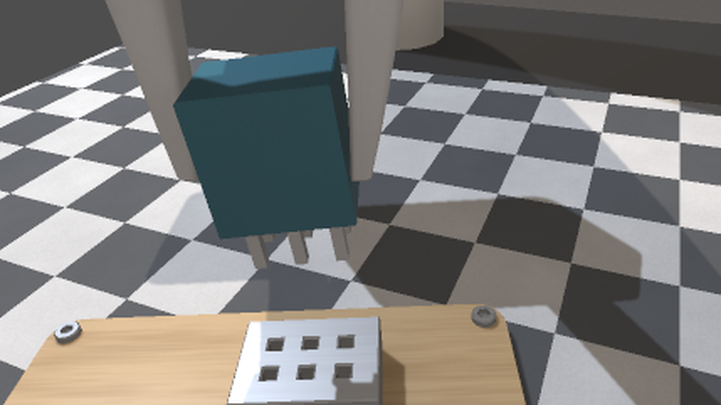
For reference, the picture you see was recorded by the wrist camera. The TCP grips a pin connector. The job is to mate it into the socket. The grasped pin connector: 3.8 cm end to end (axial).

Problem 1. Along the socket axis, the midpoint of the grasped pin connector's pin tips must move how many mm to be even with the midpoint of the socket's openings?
27.6 mm
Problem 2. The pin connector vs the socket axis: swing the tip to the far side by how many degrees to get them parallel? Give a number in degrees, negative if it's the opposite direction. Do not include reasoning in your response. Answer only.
-1
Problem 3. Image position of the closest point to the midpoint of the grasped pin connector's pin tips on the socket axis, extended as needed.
(291, 259)
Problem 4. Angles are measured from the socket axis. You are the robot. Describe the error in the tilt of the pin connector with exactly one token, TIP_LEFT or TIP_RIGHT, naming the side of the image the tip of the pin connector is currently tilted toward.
TIP_RIGHT
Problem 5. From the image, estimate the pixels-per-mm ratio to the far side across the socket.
3.5
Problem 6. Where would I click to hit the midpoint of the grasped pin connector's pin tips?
(304, 246)
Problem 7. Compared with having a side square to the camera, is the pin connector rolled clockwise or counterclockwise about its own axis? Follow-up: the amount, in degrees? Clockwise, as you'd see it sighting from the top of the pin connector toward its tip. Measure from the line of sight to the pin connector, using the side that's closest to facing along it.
Clockwise, 16 degrees
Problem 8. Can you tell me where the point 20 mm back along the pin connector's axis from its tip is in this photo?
(283, 163)
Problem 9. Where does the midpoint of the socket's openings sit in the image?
(308, 357)
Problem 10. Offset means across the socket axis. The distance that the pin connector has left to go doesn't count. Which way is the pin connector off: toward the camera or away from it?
Away from the camera, 3.0 mm.
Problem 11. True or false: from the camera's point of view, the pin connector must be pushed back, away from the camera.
False
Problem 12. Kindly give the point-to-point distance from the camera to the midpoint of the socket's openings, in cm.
13.7 cm
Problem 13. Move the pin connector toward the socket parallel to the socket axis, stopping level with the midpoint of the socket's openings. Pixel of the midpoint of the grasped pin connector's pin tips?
(319, 343)
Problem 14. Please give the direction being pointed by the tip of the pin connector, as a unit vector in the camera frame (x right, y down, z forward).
[0.12, 0.84, 0.52]
